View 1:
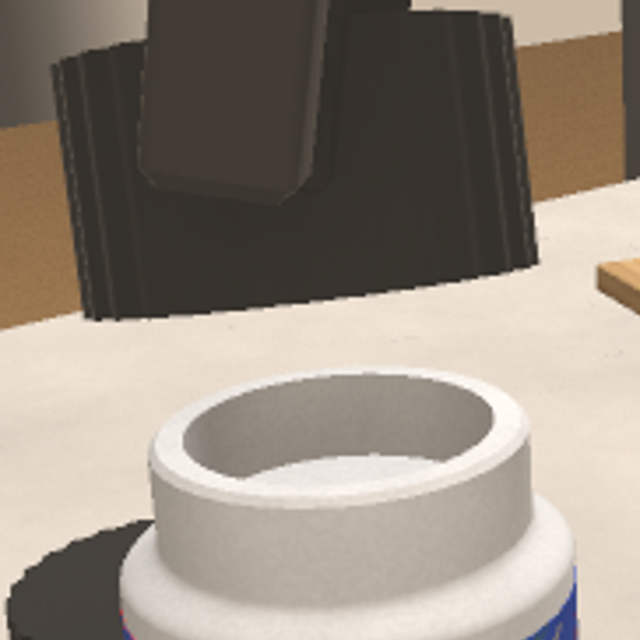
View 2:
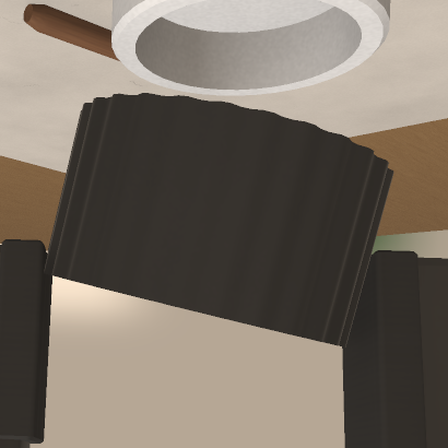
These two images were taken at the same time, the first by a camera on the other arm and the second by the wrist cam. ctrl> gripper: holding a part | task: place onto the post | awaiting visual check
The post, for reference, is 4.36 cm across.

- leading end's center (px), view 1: (314, 289)
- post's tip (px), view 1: (339, 424)
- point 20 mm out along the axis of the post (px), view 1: (326, 255)
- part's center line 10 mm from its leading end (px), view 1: (303, 200)
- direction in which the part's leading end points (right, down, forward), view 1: [0.11, 0.99, 0.07]
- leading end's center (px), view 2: (231, 148)
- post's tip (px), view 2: (244, 49)
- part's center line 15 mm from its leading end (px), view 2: (208, 237)
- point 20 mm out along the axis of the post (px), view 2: (240, 171)
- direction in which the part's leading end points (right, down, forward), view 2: [0.24, -0.97, -0.08]
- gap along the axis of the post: 15.7 mm
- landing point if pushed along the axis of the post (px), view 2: (234, 54)
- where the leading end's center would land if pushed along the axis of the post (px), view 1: (324, 420)

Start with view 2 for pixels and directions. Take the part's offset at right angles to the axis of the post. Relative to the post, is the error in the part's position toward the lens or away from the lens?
Away from the lens

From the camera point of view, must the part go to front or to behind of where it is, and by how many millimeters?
To front, 1.7 mm

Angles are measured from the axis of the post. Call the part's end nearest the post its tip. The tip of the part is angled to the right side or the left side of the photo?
It is angled to the right side.

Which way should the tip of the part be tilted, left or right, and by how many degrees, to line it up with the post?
Left, 13 degrees

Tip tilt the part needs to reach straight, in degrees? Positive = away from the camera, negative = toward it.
+3°

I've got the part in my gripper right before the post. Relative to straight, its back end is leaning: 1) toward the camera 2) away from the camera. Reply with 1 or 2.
2

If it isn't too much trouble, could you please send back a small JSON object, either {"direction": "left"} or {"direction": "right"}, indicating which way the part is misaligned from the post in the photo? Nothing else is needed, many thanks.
{"direction": "left"}

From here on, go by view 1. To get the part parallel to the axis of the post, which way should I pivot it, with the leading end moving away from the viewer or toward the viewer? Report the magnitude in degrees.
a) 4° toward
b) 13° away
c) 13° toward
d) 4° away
b

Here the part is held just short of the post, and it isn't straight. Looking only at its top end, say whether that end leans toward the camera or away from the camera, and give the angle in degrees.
Away from the camera, 13°
